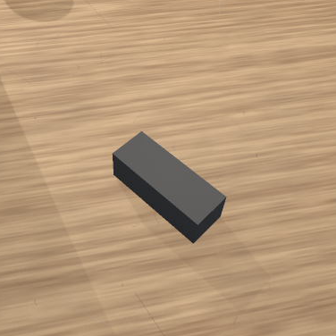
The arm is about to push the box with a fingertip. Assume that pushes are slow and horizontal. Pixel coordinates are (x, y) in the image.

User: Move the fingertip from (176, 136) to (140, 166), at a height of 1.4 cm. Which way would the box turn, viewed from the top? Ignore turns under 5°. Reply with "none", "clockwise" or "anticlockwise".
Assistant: anticlockwise
